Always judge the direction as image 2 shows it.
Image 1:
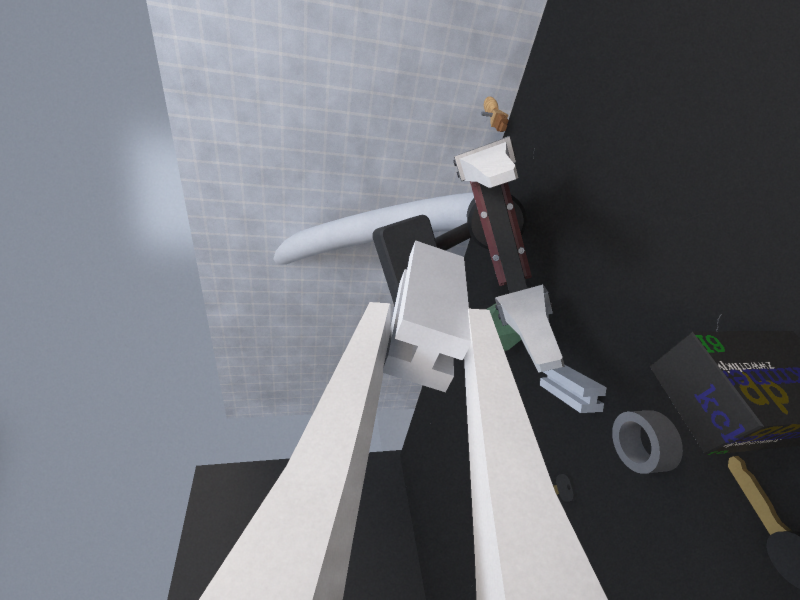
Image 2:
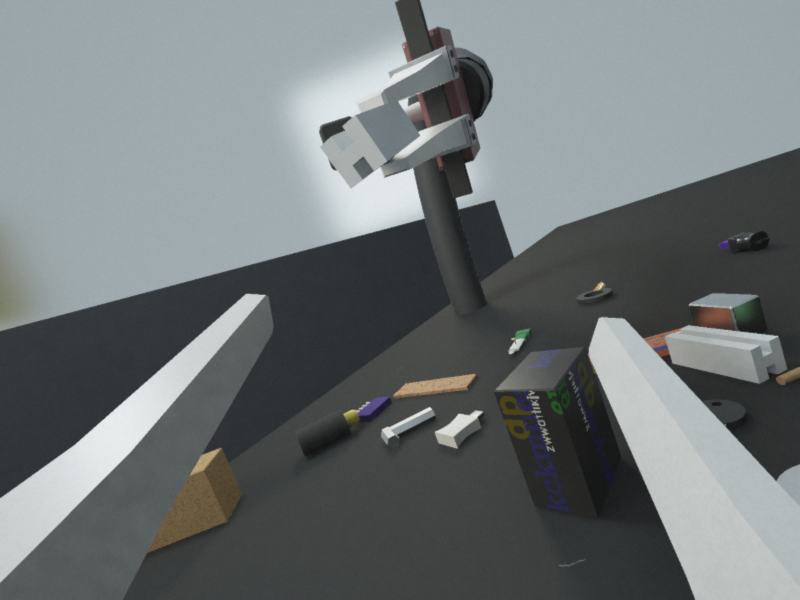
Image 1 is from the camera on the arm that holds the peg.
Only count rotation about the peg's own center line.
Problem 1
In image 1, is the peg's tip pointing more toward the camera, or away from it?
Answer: Away

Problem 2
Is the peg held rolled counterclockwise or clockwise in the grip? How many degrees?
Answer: 17° counterclockwise

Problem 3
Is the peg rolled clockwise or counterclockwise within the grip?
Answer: Counterclockwise
